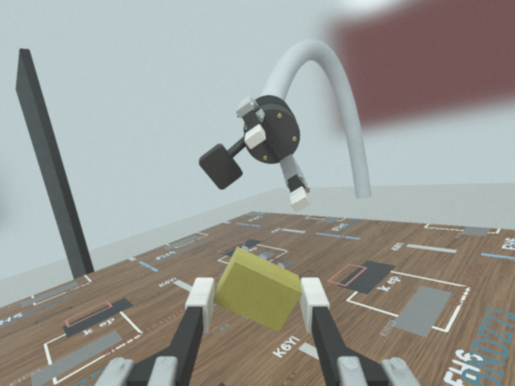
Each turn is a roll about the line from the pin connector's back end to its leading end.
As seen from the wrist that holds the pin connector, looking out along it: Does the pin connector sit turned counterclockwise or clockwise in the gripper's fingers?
clockwise
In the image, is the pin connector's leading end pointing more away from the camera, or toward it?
away
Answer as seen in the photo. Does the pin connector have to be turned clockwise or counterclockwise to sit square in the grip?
counterclockwise
